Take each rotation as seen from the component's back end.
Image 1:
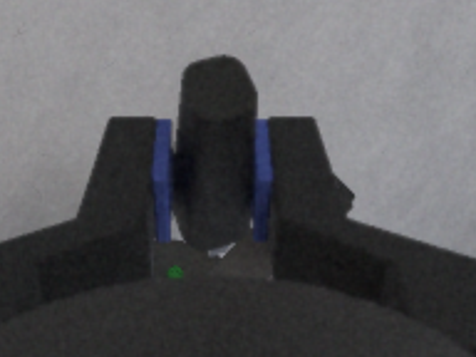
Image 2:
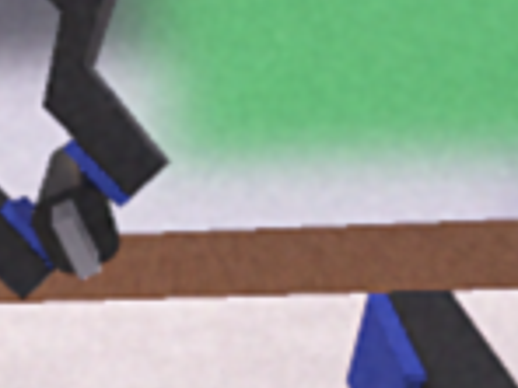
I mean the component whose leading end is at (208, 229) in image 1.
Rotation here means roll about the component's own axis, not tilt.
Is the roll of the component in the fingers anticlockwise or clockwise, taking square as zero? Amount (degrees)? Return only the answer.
Anticlockwise, 20°
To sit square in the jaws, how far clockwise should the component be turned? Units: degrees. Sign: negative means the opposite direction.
+20
